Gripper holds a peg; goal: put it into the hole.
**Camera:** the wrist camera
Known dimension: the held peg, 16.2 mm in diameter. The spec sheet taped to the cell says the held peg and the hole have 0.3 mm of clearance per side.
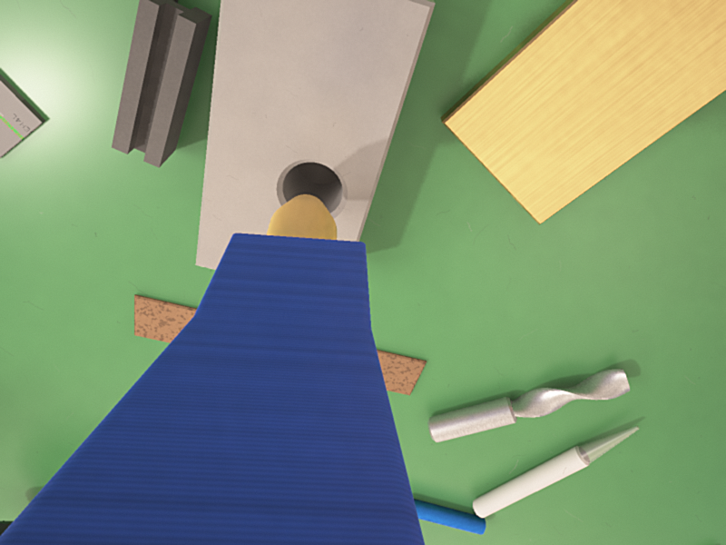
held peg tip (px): (306, 213)
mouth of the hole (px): (312, 192)
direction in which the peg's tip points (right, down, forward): [-0.01, -0.54, 0.84]

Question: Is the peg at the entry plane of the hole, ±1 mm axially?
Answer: no
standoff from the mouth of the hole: 11.4 mm
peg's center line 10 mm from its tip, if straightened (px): (300, 233)
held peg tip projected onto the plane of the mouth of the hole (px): (311, 193)
